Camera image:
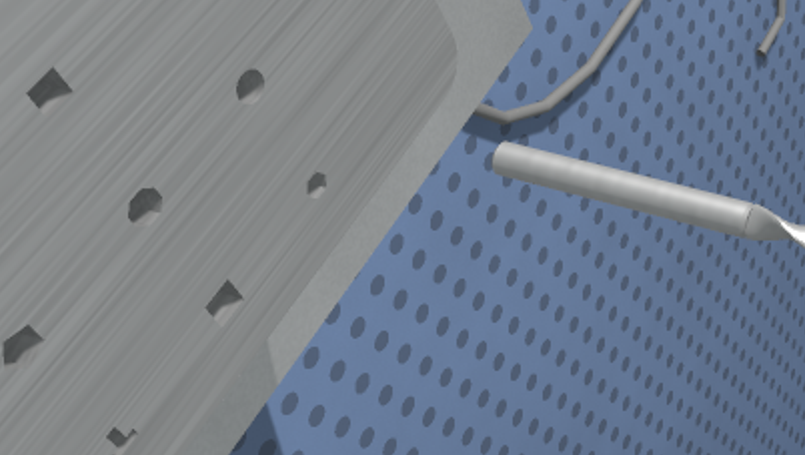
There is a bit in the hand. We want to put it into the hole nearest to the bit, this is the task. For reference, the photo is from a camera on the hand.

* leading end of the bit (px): (499, 157)
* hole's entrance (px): (250, 86)
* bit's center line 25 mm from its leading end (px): (759, 223)
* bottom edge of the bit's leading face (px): (494, 174)
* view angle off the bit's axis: 61°
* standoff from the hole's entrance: 30.5 mm
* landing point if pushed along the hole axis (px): (229, 101)

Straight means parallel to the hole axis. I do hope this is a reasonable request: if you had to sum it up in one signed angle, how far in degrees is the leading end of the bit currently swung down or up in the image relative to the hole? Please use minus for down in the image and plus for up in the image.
+2°

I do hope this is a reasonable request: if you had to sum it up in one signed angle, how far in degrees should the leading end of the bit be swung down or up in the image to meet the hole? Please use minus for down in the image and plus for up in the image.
-2°

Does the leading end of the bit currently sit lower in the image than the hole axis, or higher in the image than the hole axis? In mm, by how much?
lower, 1.8 mm

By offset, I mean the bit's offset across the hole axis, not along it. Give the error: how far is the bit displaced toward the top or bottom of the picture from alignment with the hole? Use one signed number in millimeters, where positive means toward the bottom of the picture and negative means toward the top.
+1.8 mm

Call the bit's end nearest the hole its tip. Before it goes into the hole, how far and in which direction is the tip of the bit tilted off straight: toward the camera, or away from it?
4° toward the camera

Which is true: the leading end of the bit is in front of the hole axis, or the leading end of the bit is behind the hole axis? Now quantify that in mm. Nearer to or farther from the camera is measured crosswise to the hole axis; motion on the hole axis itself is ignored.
in front, 2.1 mm
